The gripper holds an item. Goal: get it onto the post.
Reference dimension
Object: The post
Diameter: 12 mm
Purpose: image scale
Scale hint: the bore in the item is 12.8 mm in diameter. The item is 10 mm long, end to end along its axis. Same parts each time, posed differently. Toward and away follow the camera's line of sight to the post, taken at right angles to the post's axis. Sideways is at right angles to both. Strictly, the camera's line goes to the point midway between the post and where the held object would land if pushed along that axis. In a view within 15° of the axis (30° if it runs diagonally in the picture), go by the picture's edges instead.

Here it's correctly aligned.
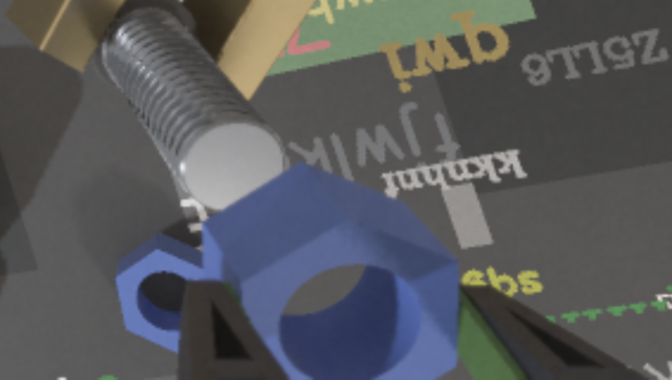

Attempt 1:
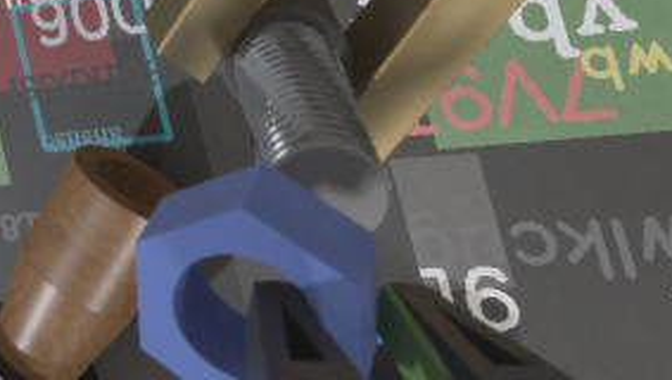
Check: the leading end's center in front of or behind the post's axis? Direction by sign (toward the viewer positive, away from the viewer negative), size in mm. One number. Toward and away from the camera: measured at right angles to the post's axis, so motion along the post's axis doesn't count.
-2.7

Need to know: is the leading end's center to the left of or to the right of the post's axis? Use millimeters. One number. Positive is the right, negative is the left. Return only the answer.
-7.1

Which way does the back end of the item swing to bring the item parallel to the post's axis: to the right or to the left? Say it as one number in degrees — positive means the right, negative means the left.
16.2

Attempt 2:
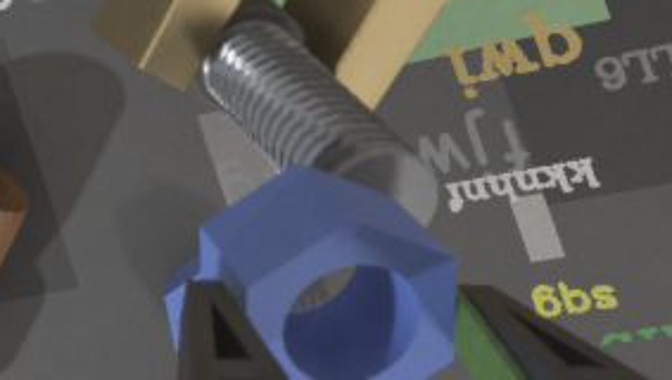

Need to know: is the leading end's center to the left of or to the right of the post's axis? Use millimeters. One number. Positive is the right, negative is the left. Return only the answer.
-10.0

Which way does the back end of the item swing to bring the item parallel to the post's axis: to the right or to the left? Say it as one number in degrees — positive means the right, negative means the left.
-1.8

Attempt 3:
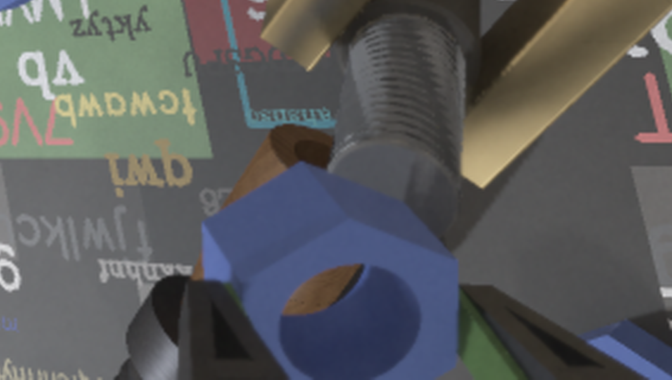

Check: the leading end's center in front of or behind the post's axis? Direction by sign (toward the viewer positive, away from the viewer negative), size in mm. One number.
-6.7

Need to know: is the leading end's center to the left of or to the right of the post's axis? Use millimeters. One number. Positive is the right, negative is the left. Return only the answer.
-6.8

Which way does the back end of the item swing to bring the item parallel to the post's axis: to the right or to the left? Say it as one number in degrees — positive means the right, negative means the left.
-28.7

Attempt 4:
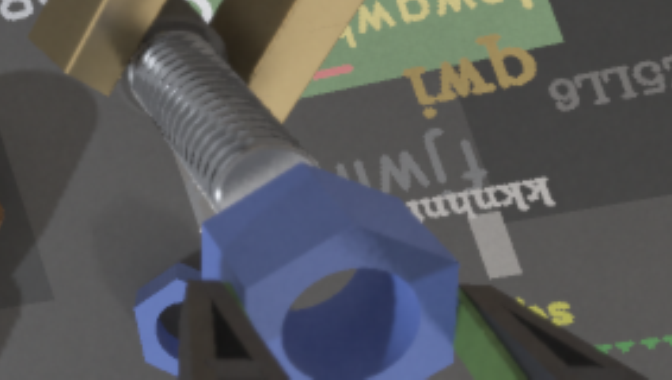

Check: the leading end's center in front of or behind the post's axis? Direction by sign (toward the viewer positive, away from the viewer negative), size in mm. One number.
1.6

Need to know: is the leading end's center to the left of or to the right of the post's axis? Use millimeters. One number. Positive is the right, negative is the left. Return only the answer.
-1.7

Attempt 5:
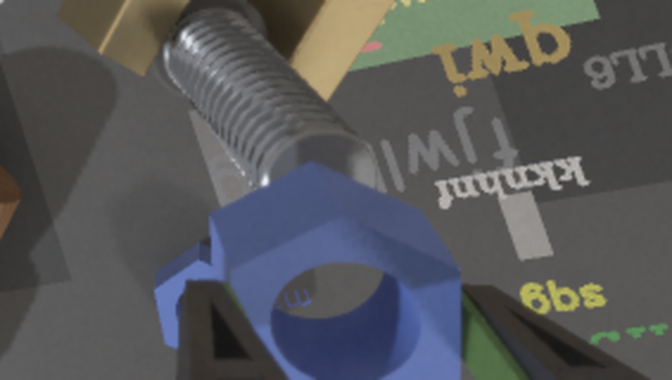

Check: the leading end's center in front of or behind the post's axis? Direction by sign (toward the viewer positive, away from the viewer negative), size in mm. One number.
-2.2

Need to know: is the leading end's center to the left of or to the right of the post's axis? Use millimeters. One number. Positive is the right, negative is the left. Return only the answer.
-5.4

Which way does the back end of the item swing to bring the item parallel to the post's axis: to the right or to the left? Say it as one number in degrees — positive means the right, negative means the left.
6.7

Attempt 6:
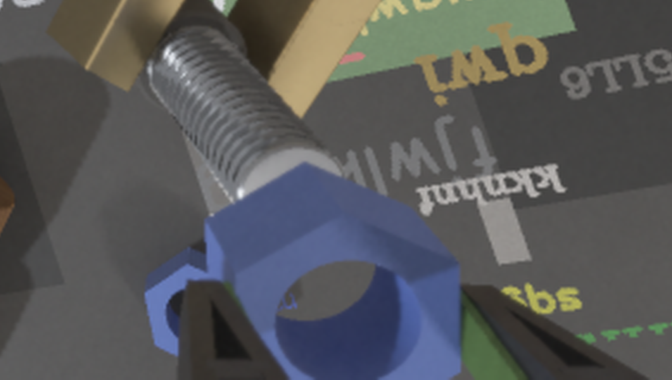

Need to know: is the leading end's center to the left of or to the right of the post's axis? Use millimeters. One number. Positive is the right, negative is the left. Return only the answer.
-3.1

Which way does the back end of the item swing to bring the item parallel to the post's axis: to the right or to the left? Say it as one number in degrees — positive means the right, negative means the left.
1.9

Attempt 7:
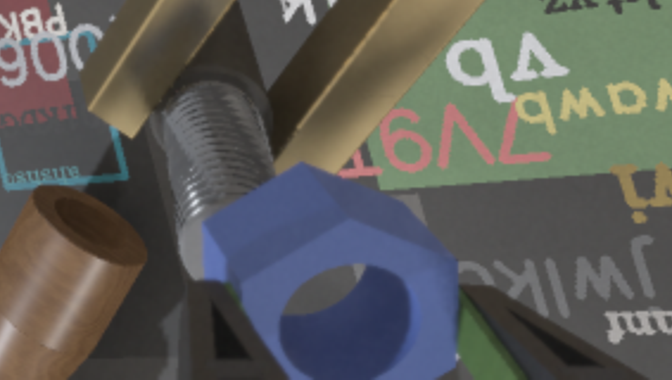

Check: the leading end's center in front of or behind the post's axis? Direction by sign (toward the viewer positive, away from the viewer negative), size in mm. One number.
3.5

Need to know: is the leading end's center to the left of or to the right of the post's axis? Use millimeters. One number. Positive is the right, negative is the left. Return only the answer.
5.8

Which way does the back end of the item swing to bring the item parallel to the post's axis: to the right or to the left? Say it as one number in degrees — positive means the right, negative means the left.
-14.2
